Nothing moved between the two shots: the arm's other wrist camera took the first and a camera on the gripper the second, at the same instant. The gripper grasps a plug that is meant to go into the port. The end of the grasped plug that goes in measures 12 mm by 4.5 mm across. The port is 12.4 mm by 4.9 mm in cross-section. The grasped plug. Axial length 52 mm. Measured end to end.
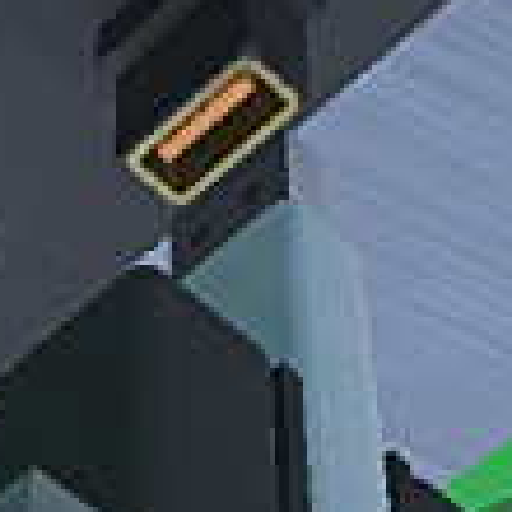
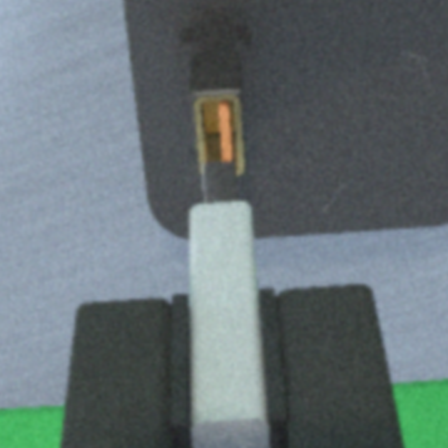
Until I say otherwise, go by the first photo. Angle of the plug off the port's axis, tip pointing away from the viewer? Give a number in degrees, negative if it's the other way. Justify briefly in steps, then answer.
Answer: Tip at (245, 189)
10 mm back along its center line: (249, 267)
If it were straight, that would be at (249, 267)
The difference has a component of 0.0 px toward the viewer
At about 11.56 px/mm, that's 0.0 / 11.56 = 0.0 mm
Its back end leans asin(0.0 / 10) = 0° that way
=> 0
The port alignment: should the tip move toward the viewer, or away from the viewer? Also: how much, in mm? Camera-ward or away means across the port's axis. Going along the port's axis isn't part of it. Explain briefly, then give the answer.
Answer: The first photo: tip at (245, 189), port at (212, 132)
The second photo: tip at (221, 196), port at (219, 136)
Let g be the gap along the axis, d the offset away from the first photo's camera, and s the offset to the right in the first photo
s ≈ 2.3 mm
In the first photo it looks 4.3 mm out along the axis: 0.52 g + 0.85 d - 0.01 s = 4.3
In the second photo it looks 8.5 mm out along the axis: 0.51 g - 0.56 d + 0.65 s = 8.5
Solving: g = 11.6 mm, d = -2.0 mm
=> 2.0 mm away
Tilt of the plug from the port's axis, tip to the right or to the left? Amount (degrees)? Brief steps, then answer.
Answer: Tip at (245, 189)
10 mm back along its center line: (249, 267)
If it were straight, that would be at (249, 267)
The difference has a component of 0.0 px to the left
At about 14.17 px/mm, that's 0.0 / 14.17 = 0.0 mm
Its back end leans asin(0.0 / 10) = 0° that way
=> 0 degrees
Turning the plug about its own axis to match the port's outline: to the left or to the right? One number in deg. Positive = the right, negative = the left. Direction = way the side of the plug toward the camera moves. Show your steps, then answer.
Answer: Across its tip, its midline runs from (188, 236) to (303, 140)
Matched to the port, that would run from (188, 236) to (303, 140)
So it's rolled about 0°
=> 0
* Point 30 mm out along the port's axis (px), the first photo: (218, 365)
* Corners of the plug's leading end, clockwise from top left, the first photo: (167, 219), (282, 122), (324, 159), (209, 254)
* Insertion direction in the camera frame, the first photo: [-0.04, -0.61, 0.79]
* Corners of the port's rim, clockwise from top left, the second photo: (199, 101), (233, 99), (238, 170), (206, 173)
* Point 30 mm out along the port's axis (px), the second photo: (224, 257)
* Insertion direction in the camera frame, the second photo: [-0.04, -0.61, 0.79]
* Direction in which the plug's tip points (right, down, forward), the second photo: [-0.04, -0.61, 0.79]
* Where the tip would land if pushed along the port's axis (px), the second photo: (220, 154)
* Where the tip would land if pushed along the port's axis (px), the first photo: (241, 109)
